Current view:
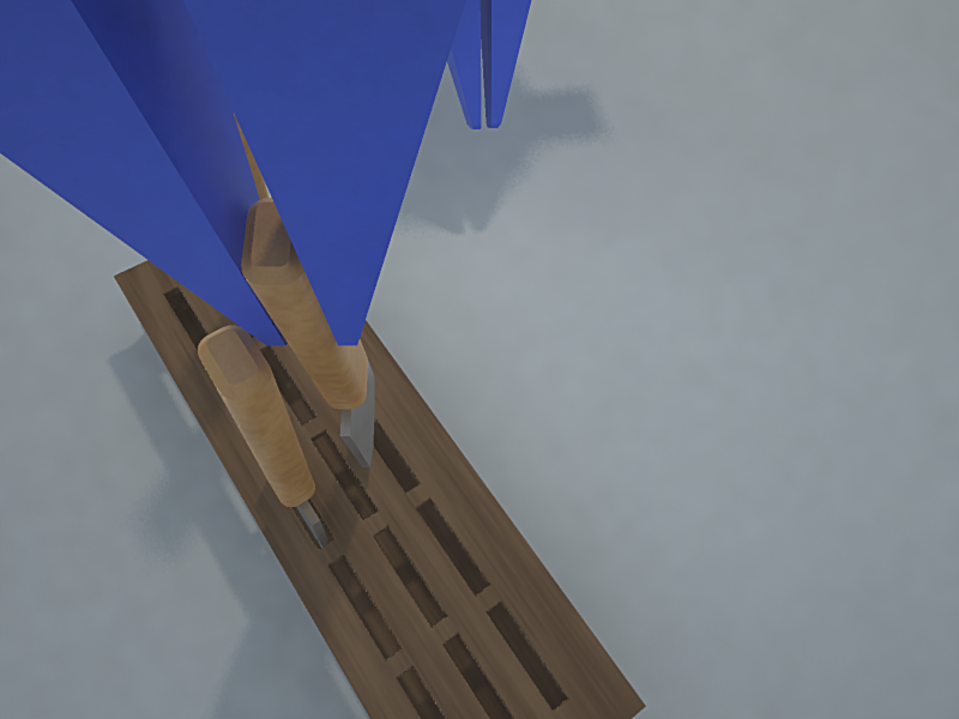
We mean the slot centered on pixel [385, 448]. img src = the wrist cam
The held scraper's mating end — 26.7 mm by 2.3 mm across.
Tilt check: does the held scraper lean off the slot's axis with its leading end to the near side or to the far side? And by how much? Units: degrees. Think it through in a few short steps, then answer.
If it were straight, the held scraper would be seen about 22° from end-on
It's seen about 16° from end-on
Its top leans 22 - 16 = 6° to the near side, so its leading end points to the far side
Final answer: far side, 6°
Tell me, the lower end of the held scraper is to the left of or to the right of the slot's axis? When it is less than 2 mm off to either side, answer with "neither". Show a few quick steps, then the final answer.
Leading end at (372, 427), slot at (385, 448)
Gap along the axis ≈ 2.8 mm
Pushed straight in, it lands at (372, 431)
Its miss has a component of 11.1 px left
Scale that way ≈ 3.39 px/mm
Offset = 11.1 / 3.39 = 3.3 mm
Final answer: left
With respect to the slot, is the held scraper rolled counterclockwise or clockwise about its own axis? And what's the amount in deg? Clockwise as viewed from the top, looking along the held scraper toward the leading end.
clockwise, 35°
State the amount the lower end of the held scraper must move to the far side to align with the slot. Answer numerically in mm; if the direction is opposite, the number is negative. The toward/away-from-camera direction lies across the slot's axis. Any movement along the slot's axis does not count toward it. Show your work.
Leading end at (372, 427), slot at (385, 448)
Gap along the axis ≈ 2.8 mm
Pushed straight in, it lands at (372, 431)
Its miss has a component of 18.3 px to the far side
Scale that way ≈ 3.14 px/mm
Offset = 18.3 / 3.14 = 5.8 mm
Final answer: -5.8
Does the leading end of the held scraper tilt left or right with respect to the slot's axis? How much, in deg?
right, 5°
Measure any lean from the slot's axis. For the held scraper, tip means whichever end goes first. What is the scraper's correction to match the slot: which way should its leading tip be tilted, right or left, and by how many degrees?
Left, 5 degrees
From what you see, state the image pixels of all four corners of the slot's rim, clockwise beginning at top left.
(352, 414), (366, 405), (420, 483), (405, 492)
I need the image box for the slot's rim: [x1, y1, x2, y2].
[352, 405, 420, 492]
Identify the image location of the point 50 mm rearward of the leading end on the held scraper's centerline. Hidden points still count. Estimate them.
(344, 374)
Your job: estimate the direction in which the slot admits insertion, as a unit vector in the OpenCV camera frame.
[-0.07, 0.46, 0.88]
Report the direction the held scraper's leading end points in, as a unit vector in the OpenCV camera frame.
[0.00, 0.34, 0.94]
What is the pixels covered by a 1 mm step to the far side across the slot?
3.2
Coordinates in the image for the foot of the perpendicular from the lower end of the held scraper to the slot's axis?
(385, 444)
